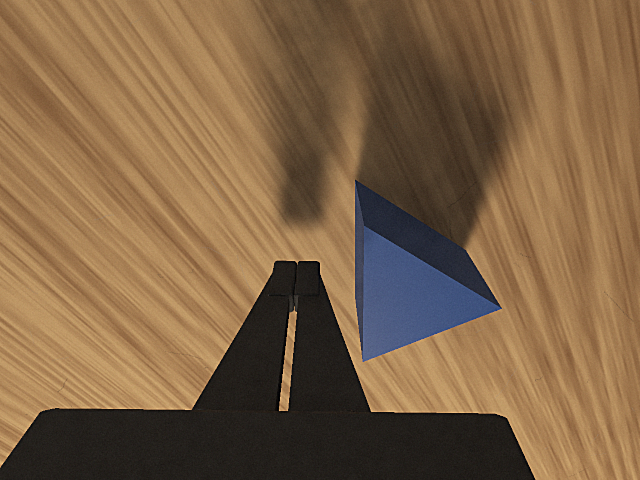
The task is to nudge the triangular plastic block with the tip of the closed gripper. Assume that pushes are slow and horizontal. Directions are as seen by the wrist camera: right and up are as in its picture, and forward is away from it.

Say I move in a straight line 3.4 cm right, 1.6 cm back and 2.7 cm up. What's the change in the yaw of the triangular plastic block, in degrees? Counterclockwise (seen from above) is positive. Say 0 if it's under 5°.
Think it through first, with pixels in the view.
The push goes from [297, 269] to [378, 205].
In the view, it goes mostly right.
The center of mass is at [399, 271]. Projected to the push's height, it's at [396, 260].
The push's line passes above the center of mass.
Pushing right, above the center of mass, turns it clockwise.
Answer: -36

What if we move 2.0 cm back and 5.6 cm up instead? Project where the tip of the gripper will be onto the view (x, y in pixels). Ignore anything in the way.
[294, 135]

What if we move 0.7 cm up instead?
[297, 253]
